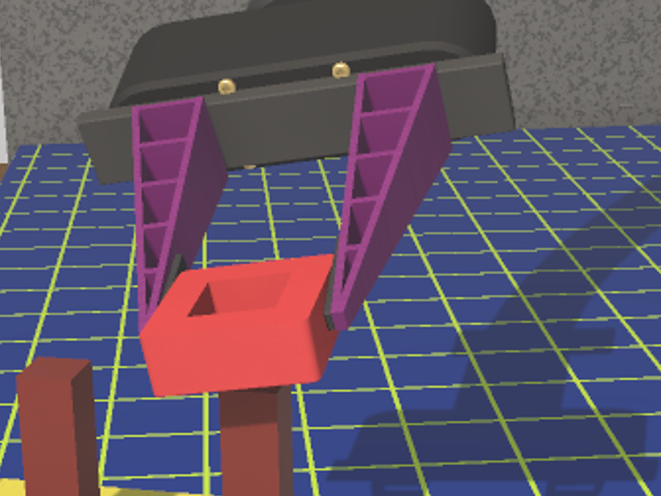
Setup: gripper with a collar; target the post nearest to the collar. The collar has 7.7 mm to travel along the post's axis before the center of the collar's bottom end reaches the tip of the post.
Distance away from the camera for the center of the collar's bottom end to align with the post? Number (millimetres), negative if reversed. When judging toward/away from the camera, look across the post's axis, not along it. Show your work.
Bottom at (253, 352), post at (255, 381)
Gap along the axis ≈ 7.7 mm
Pushed straight on, it lands at (254, 382)
Its miss has a component of 1.0 px towards the camera
Scale that way ≈ 1.44 px/mm
Offset = 1.0 / 1.44 = 0.7 mm
So: 0.7
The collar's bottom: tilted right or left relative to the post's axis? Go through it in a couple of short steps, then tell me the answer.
Bottom at (253, 352)
10 mm back along its center line: (245, 316)
If it were straight, that would be at (252, 314)
The difference has a component of 7.1 px left
At about 4.07 px/mm, that's 7.1 / 4.07 = 1.7 mm
Its top leans asin(1.7 / 10) = 10° that way, so its bottom points right
So: Right
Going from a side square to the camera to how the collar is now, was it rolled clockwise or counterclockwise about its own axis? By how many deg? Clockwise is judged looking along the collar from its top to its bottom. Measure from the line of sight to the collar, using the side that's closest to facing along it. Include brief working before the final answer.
Across its bottom, its midline runs from (174, 360) to (335, 344)
Square to the camera, that would run from (171, 371) to (335, 334)
So it's rolled about 17° clockwise
So: Clockwise, 17°
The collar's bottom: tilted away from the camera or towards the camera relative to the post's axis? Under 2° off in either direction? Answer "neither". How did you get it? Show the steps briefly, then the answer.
Bottom at (253, 352)
10 mm back along its center line: (245, 316)
If it were straight, that would be at (252, 314)
The difference has a component of 0.7 px towards the camera
At about 1.3 px/mm, that's 0.7 / 1.3 = 0.5 mm
Its top leans asin(0.5 / 10) = 3° that way, so its bottom points away from the camera
So: Away
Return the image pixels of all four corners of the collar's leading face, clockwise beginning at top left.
(194, 326), (348, 310), (320, 382), (152, 398)
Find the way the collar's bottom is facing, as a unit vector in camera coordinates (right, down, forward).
[0.19, 0.91, 0.36]
